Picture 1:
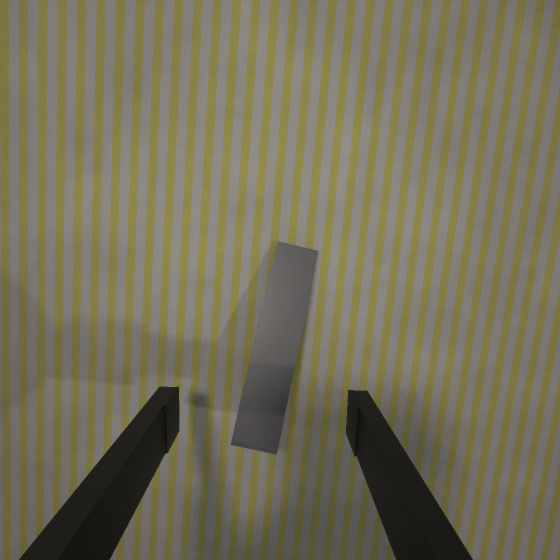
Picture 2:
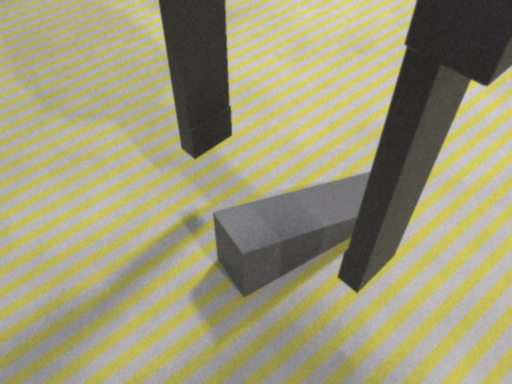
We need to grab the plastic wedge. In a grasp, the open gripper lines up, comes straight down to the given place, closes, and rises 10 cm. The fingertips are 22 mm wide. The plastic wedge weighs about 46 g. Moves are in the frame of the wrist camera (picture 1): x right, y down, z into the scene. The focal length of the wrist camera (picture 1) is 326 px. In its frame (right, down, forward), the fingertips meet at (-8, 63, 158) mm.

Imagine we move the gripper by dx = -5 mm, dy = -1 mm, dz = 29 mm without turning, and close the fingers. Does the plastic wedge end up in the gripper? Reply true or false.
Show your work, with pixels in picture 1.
Open fingertips: (187, 387) and (328, 389)
Their height above the table: 13 mm
Way in: clear.
The fingers overlap it by 22 mm from their tips.
Width at the pads: 29 mm
Once gripped, the pads press on it head-on.
Weight: about 46 g
Center of mass: (271, 362), 16 mm horizontally from the middle of where it's gripped
The pads can hold that.
Answer: true

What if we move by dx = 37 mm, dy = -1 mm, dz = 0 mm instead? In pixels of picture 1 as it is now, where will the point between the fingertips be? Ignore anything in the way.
(339, 408)

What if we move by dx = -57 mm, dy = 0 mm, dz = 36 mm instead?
(170, 385)
